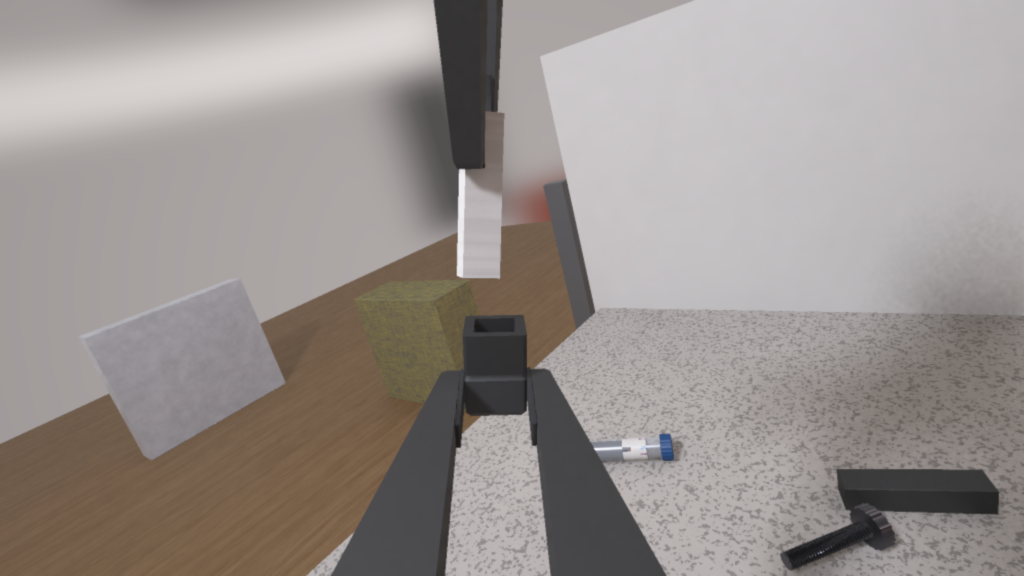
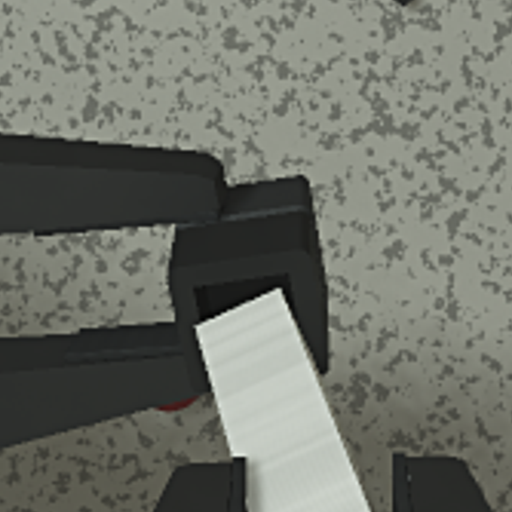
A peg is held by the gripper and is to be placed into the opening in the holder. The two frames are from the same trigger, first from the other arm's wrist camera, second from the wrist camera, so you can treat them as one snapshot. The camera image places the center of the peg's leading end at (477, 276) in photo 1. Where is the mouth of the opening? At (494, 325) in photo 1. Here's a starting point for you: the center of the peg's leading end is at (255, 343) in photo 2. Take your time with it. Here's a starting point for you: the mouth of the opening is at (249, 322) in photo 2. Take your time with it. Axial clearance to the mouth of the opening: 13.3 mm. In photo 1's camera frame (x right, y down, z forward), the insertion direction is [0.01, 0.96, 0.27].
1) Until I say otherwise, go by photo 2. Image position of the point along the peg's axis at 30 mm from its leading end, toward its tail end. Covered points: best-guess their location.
(310, 502)
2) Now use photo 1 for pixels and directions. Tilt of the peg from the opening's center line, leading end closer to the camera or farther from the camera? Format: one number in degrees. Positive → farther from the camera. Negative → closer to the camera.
-11
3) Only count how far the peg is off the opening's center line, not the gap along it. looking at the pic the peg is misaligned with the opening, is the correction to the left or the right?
to the right
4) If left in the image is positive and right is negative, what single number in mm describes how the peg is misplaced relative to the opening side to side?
+4.3 mm
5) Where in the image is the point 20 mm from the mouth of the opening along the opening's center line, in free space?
(493, 253)
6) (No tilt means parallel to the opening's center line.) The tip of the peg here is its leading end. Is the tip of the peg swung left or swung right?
It's swung left.
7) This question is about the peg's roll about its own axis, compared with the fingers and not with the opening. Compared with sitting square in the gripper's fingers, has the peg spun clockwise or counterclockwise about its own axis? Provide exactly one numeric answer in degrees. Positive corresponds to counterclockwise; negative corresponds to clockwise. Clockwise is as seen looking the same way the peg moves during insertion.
20
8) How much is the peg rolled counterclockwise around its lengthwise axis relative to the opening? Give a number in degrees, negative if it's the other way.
13
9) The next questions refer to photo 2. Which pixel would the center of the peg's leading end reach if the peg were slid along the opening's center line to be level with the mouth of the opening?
(258, 287)
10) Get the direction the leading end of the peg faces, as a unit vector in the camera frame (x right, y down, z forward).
[-0.22, -0.41, 0.88]
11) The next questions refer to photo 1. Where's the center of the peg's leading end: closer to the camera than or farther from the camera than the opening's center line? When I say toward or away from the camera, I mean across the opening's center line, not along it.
Farther
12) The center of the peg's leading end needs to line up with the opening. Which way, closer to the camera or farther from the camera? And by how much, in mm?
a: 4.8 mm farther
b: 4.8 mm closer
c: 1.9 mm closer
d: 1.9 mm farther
c
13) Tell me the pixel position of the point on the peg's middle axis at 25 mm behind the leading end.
(480, 183)
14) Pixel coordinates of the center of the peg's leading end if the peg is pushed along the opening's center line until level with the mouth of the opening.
(479, 323)
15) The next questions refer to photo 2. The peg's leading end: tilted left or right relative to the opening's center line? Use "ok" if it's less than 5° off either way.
Left
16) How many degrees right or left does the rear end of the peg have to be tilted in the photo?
11° left.
